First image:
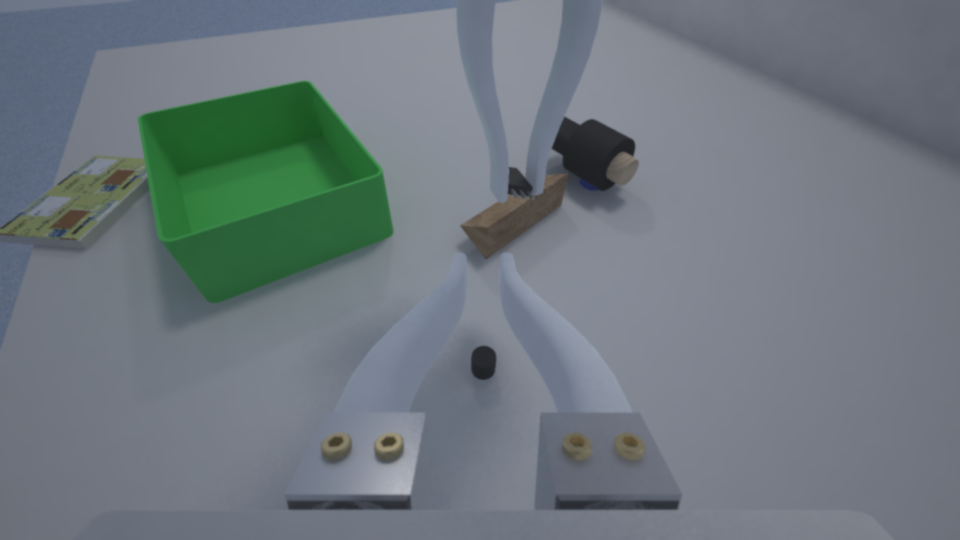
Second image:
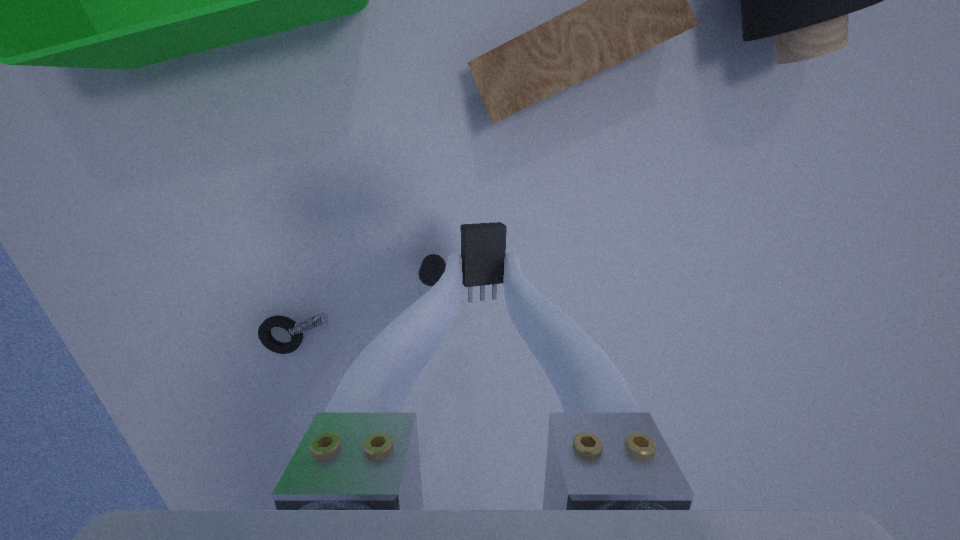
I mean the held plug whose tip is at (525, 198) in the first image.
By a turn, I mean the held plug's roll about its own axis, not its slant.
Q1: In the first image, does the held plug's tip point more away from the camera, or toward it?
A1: toward

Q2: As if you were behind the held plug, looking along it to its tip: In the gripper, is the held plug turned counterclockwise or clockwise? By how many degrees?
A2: counterclockwise, 18°

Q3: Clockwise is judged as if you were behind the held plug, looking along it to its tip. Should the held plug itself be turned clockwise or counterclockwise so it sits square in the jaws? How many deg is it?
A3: clockwise, 18°

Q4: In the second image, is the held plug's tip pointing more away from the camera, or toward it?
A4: away
